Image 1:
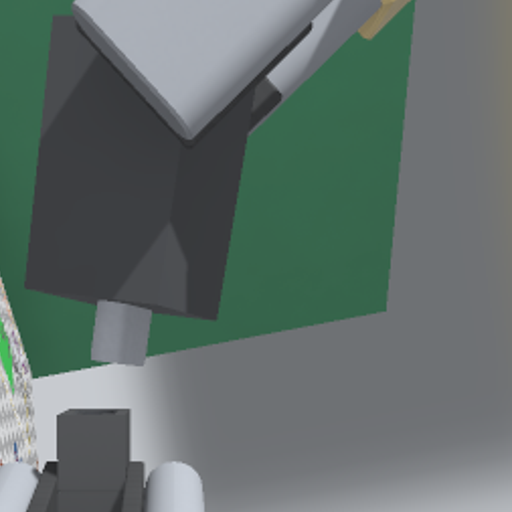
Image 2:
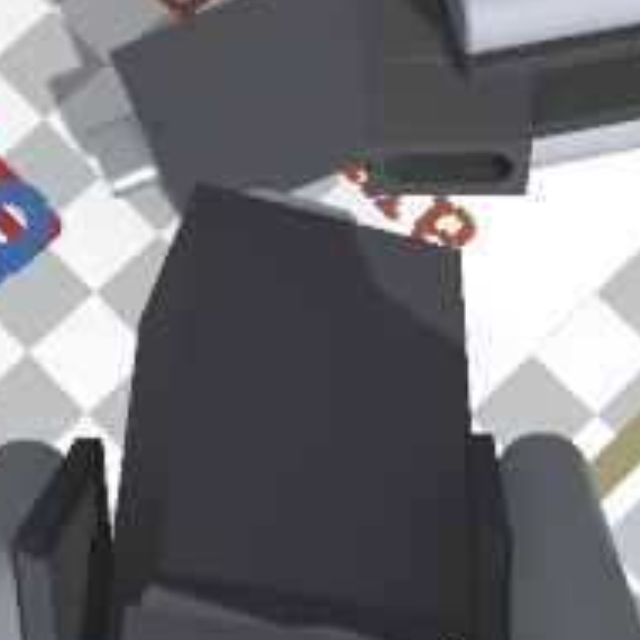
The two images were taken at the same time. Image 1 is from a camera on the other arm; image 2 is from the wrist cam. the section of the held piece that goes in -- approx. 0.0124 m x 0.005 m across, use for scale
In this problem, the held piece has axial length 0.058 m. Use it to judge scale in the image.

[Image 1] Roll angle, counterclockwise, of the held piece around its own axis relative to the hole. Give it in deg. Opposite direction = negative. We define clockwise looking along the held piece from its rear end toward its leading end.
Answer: -22.4

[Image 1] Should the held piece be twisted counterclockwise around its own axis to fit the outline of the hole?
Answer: Yes

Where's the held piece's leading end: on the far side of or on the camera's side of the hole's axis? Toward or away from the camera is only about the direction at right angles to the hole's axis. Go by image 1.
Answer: Far side

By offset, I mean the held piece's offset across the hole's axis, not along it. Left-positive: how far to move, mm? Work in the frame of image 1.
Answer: 3 mm

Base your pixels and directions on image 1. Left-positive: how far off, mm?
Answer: -3 mm

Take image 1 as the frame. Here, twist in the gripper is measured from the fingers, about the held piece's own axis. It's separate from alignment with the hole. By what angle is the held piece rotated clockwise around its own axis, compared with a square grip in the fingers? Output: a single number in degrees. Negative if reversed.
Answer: 22.4

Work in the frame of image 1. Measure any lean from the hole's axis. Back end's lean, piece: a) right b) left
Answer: a

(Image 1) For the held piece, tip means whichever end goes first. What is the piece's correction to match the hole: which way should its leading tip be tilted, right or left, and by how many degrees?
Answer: Right, 8.2 degrees

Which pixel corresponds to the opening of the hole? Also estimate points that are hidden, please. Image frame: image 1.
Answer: (95, 411)

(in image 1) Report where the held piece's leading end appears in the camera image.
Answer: (117, 363)

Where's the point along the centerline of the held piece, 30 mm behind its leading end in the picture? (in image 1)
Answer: (145, 158)

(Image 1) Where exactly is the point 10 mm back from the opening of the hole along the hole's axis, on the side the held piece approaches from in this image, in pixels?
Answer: (95, 337)

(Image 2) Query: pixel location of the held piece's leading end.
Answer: (297, 215)

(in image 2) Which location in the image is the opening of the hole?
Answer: (447, 169)

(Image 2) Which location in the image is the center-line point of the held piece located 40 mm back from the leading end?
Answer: (284, 595)

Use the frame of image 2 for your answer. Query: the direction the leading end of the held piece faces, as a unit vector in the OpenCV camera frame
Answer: [-0.02, -0.85, 0.52]

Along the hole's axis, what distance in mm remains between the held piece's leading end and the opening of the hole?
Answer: 7 mm

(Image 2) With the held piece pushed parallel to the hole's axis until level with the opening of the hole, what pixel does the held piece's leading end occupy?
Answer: (299, 157)

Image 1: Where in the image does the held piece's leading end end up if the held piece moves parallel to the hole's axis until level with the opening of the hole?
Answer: (118, 406)

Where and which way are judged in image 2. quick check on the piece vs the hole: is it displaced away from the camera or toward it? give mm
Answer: toward the camera, 2 mm
